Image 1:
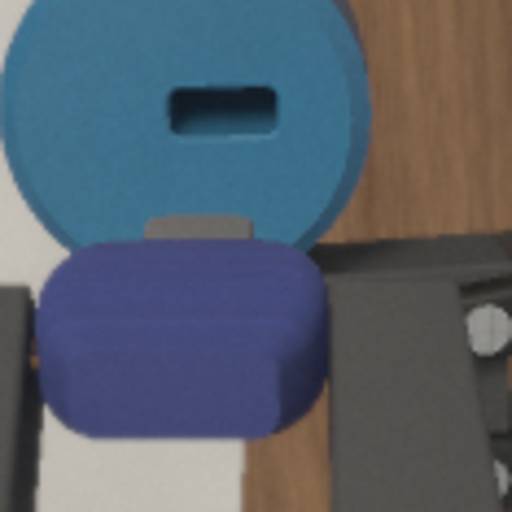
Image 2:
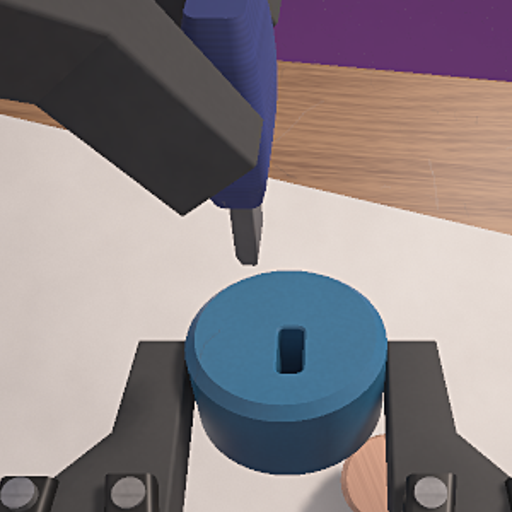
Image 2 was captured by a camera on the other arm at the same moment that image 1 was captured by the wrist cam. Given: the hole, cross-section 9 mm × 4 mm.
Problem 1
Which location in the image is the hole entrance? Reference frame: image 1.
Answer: (223, 113)
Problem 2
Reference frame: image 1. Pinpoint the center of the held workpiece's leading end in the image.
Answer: (202, 228)
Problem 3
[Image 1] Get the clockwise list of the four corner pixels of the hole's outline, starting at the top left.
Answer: (167, 91), (277, 87), (278, 135), (170, 138)
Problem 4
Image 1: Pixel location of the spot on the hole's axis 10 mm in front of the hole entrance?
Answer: (218, 144)
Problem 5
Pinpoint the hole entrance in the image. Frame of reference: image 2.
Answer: (289, 349)
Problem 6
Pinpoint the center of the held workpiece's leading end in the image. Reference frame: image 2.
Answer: (251, 251)
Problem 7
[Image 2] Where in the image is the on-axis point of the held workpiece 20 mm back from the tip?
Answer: (234, 110)
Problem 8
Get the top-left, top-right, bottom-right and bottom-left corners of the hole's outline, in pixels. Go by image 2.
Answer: (278, 327), (304, 327), (302, 372), (275, 372)
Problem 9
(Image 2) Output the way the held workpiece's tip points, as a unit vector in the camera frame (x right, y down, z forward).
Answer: [0.00, 0.61, 0.79]
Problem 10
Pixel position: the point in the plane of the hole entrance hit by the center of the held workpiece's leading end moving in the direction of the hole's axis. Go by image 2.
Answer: (262, 344)
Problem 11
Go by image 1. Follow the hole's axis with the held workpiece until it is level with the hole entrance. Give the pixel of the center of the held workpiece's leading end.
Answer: (213, 162)
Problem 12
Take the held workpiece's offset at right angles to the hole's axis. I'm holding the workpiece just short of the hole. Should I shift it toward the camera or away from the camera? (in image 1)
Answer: I should shift it toward the camera.
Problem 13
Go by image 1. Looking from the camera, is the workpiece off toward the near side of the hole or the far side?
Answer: Far side
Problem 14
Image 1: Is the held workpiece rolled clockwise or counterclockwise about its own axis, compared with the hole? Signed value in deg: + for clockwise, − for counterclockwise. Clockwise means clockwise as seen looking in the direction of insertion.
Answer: 1
